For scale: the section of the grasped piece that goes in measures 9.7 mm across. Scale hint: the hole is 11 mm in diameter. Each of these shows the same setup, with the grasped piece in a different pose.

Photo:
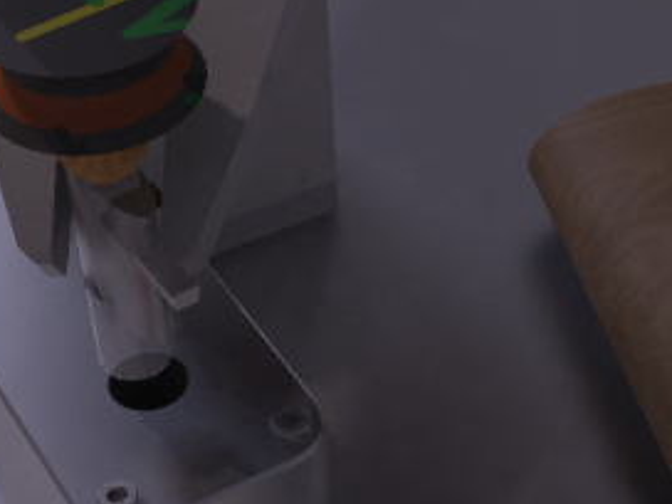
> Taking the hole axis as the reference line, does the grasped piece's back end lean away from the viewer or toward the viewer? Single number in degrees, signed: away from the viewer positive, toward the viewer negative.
0
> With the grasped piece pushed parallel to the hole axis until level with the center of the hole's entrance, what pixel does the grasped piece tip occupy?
(142, 396)

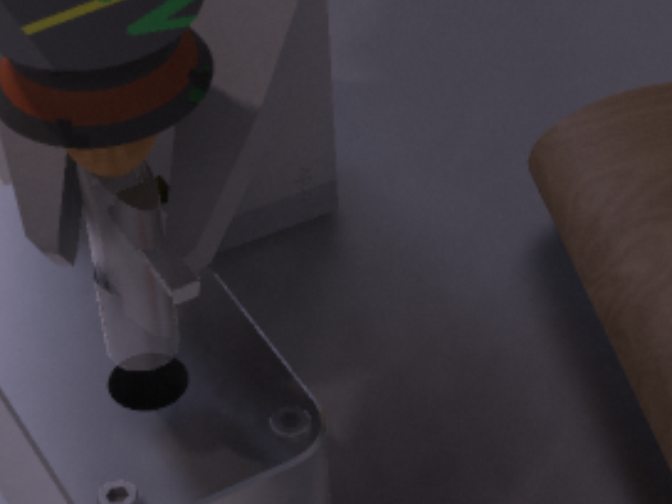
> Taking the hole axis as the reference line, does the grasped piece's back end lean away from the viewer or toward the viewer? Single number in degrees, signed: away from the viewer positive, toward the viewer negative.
0
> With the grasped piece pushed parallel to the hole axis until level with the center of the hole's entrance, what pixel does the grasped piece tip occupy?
(148, 380)

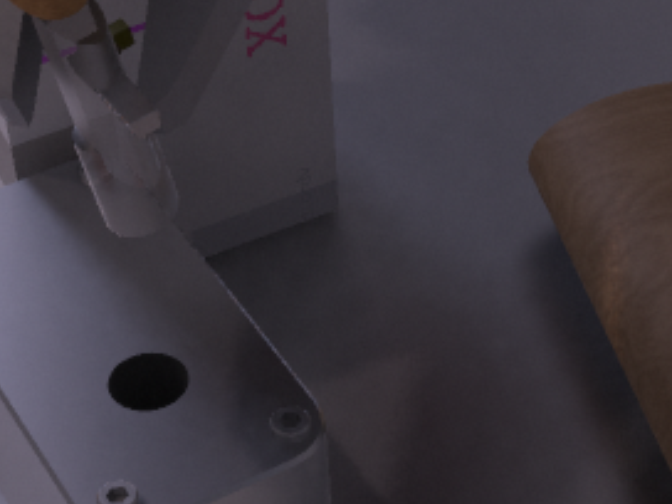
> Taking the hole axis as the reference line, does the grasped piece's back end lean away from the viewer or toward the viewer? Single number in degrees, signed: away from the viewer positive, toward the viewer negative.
4
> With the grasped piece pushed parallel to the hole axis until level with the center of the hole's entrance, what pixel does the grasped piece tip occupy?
(166, 374)

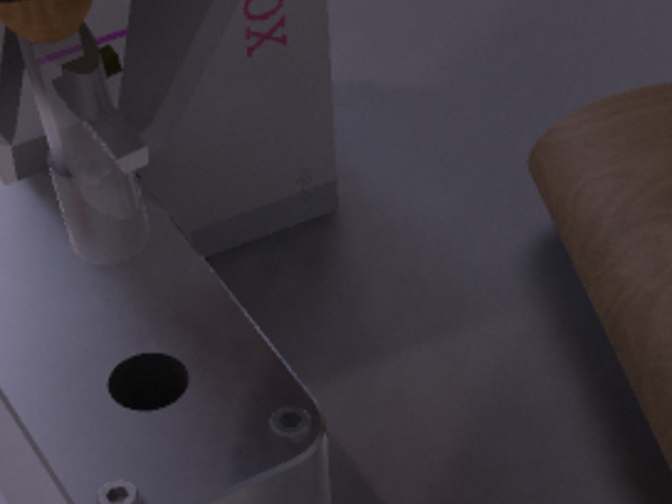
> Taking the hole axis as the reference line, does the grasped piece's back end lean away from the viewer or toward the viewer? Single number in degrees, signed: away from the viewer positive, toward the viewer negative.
2
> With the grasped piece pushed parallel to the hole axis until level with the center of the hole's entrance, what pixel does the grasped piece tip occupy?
(138, 408)

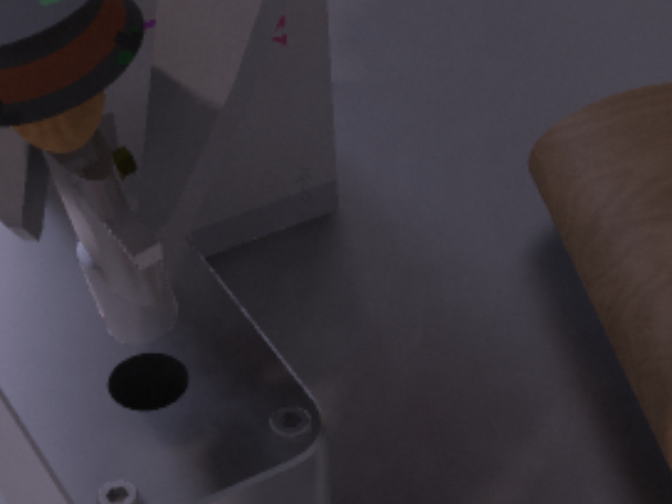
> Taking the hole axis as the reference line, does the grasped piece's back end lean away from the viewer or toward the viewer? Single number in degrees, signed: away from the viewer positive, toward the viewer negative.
2
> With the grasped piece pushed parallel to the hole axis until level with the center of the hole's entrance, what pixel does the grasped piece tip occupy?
(151, 369)

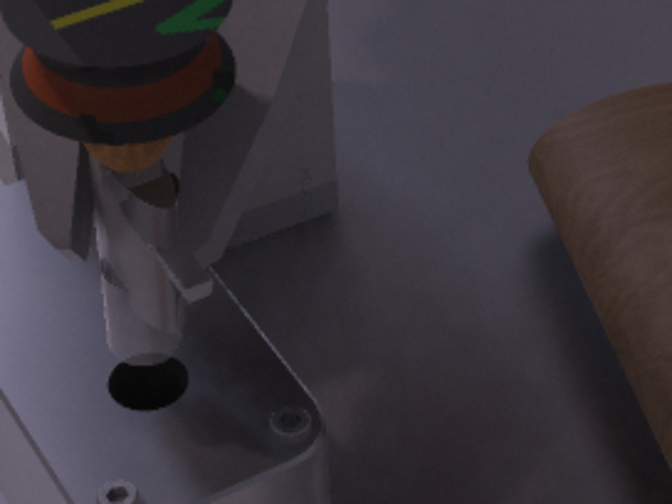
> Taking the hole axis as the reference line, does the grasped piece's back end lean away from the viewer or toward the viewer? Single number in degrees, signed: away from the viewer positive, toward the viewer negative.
-1
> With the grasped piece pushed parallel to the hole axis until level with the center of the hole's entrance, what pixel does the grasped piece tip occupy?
(149, 373)

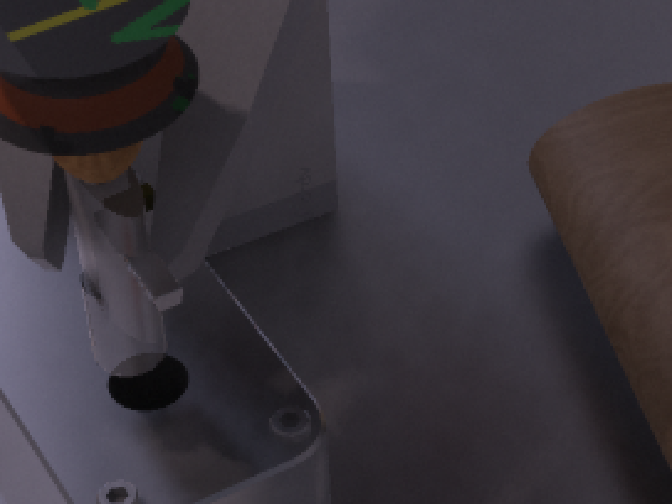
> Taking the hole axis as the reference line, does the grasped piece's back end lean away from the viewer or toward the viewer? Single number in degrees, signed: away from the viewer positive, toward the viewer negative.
0
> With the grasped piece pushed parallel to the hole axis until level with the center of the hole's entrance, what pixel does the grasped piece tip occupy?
(134, 380)

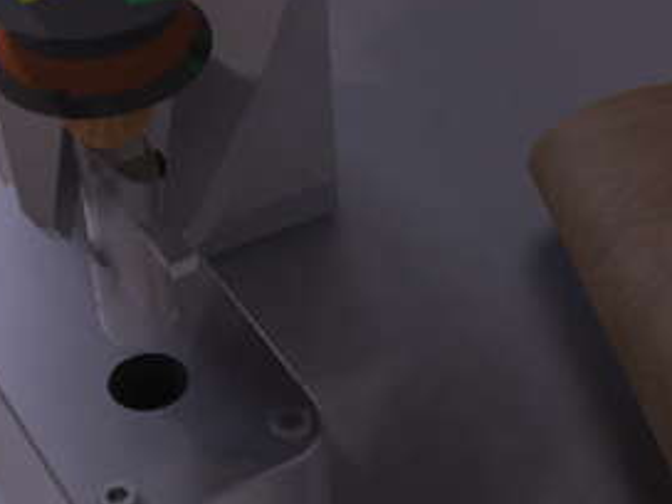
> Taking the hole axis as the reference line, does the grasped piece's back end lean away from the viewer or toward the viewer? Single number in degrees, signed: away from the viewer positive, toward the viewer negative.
0
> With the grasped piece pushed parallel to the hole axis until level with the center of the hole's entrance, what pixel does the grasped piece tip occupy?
(148, 381)
